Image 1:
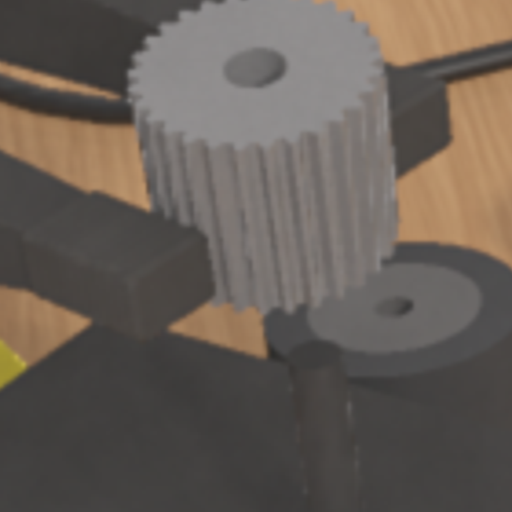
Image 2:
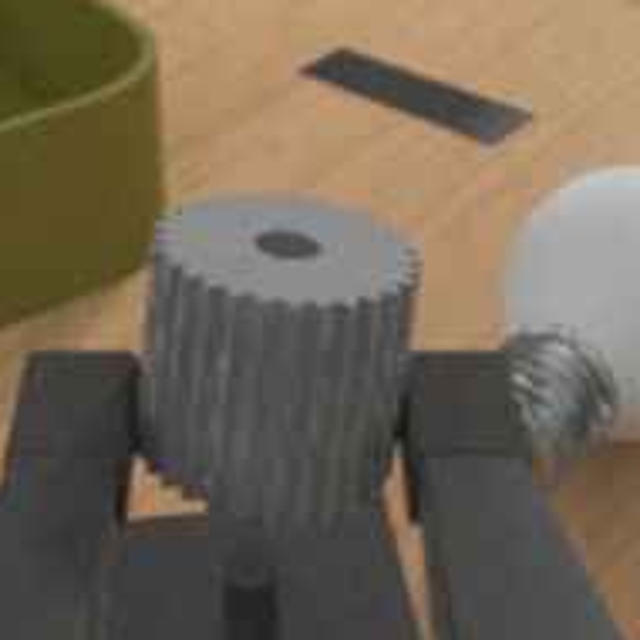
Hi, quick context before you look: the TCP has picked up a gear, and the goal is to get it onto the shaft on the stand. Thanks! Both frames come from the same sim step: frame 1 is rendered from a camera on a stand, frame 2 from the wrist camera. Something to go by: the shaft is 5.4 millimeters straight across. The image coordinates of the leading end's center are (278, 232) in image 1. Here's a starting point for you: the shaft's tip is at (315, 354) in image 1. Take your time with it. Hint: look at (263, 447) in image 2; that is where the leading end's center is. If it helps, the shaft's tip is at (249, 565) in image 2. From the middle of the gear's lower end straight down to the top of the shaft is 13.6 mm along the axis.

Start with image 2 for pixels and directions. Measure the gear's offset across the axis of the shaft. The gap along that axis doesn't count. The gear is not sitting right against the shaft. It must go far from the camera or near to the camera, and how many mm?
Far from the camera, by 0.9 mm.
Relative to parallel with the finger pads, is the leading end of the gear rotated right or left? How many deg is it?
6° left
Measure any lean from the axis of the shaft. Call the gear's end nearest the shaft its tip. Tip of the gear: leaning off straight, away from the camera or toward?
Toward
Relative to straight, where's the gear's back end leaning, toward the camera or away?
It's leaning away from the camera.
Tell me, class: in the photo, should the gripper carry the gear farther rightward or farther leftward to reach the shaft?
It should carry it farther leftward.
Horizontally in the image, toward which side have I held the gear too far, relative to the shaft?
The right.
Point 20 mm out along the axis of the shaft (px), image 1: (289, 165)
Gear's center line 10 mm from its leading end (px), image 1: (266, 147)
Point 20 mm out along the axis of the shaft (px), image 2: (242, 379)
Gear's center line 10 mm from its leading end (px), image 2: (276, 341)
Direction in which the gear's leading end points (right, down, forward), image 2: [-0.11, 0.97, 0.21]
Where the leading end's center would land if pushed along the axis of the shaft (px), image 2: (267, 572)
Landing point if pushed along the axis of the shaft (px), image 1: (296, 359)
